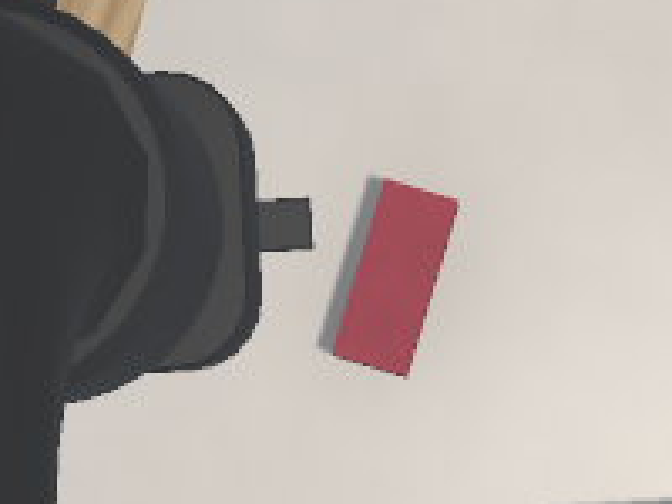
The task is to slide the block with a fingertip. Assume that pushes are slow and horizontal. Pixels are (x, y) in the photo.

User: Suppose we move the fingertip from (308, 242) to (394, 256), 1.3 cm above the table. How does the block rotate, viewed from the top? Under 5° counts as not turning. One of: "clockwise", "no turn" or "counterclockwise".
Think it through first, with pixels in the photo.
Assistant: In the photo, it goes mostly right.
The center of mass is at (395, 279).
The push's line passes above the center of mass.
Pushing right, above the center of mass, turns it clockwise.
Answer: clockwise
